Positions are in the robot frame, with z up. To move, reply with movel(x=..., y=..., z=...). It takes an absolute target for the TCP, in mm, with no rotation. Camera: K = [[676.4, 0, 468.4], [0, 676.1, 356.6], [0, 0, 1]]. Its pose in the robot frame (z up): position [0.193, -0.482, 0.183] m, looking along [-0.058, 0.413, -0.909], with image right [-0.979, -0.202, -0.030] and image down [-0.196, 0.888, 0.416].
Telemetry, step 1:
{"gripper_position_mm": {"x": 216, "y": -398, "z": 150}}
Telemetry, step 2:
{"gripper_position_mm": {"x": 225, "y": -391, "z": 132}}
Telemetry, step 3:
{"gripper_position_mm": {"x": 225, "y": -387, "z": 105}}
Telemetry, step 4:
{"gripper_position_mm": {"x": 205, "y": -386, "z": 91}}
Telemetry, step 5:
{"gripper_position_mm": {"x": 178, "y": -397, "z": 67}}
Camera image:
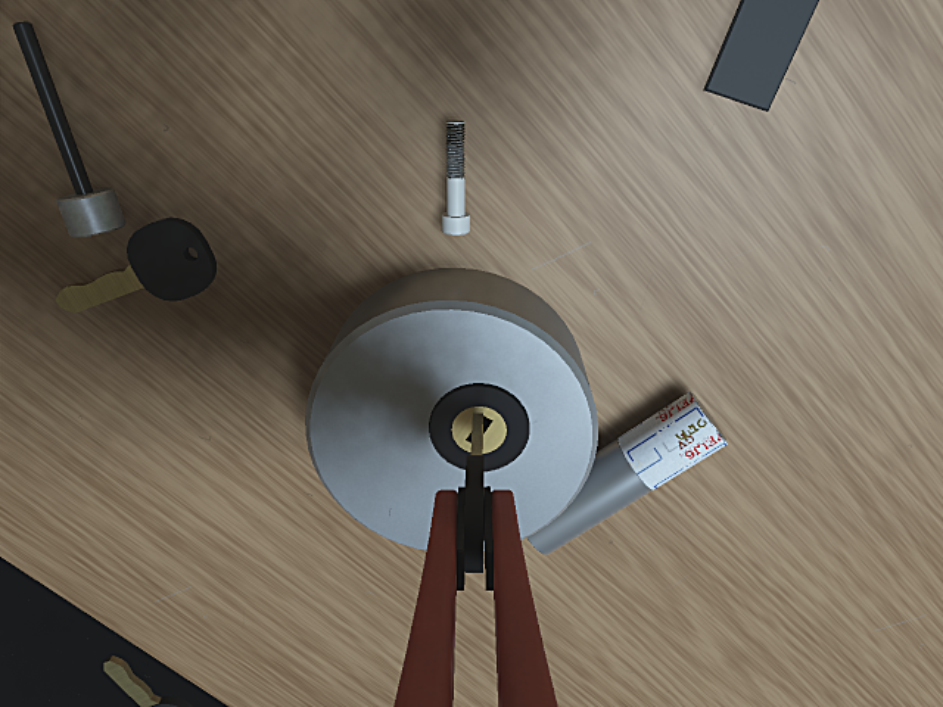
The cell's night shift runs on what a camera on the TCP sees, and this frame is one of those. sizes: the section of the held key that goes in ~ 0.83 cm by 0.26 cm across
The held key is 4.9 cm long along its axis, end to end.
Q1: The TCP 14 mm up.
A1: movel(x=178, y=-397, z=81)

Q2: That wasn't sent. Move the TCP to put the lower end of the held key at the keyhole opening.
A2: movel(x=177, y=-393, z=65)
